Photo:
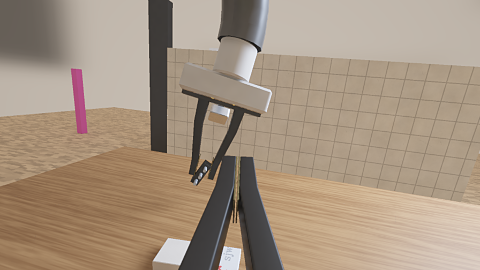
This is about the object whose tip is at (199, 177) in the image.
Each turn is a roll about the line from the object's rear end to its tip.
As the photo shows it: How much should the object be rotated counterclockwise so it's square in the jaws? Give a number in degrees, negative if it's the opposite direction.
21
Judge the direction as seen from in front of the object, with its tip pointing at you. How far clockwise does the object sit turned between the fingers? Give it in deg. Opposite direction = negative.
21
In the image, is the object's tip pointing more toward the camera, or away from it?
Toward
